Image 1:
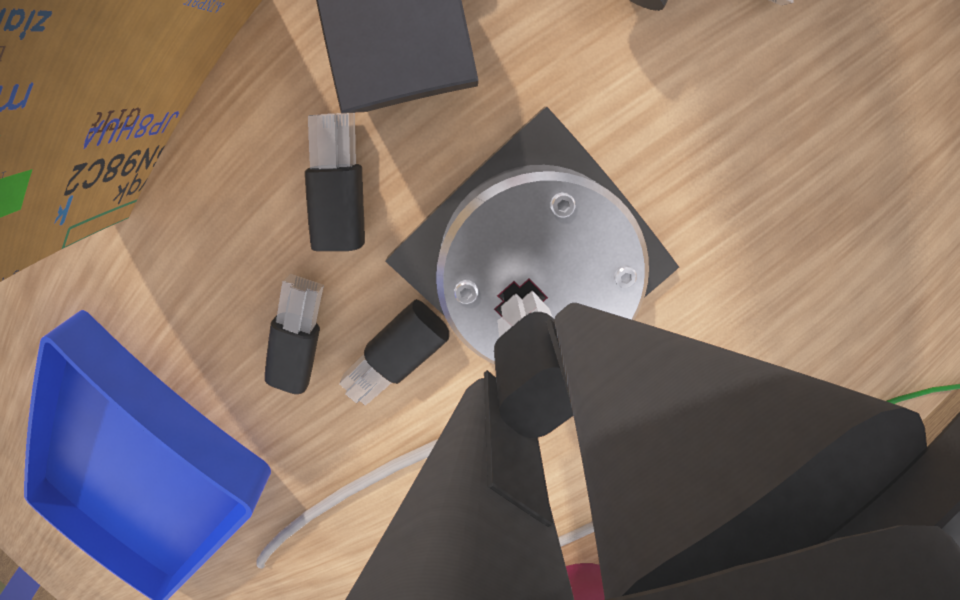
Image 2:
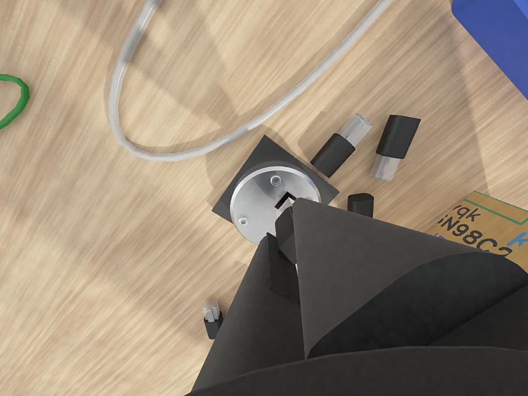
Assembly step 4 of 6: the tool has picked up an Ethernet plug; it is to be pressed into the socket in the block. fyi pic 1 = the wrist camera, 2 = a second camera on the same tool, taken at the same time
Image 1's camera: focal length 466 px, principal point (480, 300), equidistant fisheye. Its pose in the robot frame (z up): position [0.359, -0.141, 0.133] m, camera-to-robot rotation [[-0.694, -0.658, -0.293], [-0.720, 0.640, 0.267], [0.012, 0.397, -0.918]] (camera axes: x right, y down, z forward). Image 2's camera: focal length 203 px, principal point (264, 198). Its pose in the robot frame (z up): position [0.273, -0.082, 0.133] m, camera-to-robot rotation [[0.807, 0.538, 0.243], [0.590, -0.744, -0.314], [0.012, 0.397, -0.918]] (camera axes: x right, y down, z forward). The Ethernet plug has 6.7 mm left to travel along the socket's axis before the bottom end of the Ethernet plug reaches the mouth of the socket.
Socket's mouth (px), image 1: (520, 303)
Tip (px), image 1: (523, 314)
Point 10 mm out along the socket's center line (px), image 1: (524, 319)
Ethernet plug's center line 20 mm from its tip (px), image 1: (532, 354)
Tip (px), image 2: (286, 207)
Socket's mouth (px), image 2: (285, 202)
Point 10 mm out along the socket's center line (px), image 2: (287, 209)
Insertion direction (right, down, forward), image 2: [-0.01, -0.40, 0.92]
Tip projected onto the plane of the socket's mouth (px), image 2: (285, 202)
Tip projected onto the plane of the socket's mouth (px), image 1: (520, 303)
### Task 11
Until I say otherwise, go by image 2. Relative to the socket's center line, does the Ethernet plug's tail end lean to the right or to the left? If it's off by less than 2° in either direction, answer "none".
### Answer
none
